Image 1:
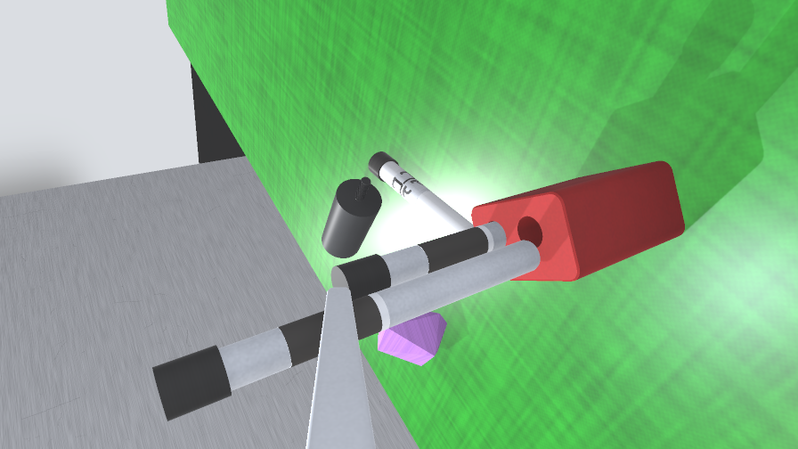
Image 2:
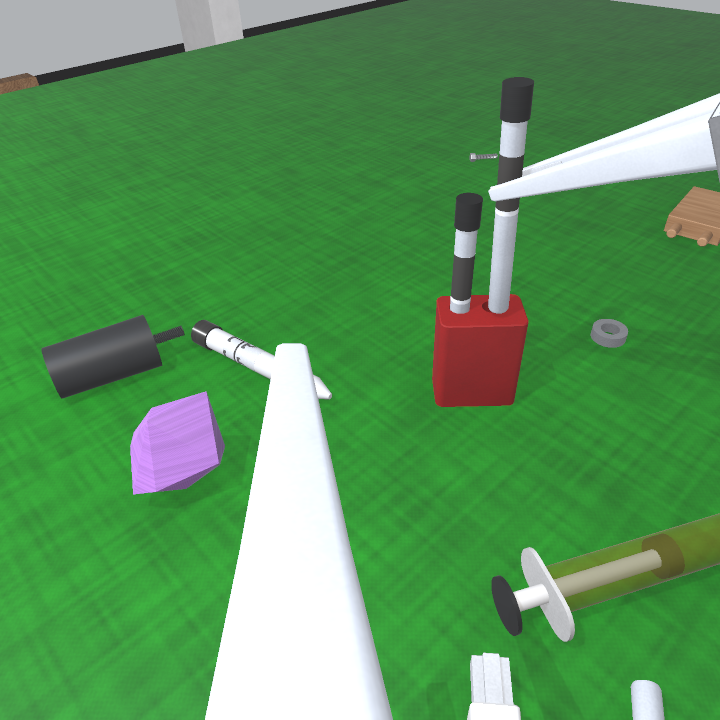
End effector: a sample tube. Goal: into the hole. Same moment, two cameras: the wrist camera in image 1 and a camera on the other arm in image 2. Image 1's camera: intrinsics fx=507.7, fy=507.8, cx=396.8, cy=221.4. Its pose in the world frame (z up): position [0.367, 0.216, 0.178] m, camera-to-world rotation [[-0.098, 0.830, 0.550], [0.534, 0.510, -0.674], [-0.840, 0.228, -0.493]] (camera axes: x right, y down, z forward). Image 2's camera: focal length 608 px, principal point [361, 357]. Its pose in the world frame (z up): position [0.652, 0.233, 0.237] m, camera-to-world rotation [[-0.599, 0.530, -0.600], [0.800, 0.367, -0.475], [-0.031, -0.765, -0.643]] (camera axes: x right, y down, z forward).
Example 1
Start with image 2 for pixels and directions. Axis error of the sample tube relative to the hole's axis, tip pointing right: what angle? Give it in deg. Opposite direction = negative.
+2

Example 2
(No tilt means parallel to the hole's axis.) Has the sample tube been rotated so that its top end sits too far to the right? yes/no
no

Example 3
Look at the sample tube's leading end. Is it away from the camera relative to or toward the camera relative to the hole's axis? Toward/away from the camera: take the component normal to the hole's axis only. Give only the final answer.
toward

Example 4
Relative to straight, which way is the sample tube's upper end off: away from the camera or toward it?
Its upper end is off toward the camera.

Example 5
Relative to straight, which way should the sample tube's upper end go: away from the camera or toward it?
Its upper end should go away from the camera.

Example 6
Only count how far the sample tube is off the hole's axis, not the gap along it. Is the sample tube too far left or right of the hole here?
right

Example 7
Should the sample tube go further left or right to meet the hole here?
left

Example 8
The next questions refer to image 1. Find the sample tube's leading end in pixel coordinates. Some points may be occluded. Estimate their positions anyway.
[529, 254]

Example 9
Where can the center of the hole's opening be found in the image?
[529, 232]

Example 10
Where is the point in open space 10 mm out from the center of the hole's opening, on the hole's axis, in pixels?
[503, 241]

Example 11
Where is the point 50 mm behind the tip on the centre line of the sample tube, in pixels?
[366, 316]

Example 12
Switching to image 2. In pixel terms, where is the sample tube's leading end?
[498, 308]

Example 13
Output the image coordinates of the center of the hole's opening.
[492, 306]

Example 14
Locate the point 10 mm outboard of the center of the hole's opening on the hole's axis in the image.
[494, 287]

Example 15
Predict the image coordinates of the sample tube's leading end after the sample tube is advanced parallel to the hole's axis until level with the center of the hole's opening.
[497, 313]

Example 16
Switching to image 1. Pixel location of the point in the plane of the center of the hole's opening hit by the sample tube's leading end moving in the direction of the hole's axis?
[537, 251]

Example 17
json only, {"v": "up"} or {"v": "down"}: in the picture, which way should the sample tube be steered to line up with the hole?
{"v": "up"}

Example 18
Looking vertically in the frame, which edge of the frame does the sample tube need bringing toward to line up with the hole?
The top edge
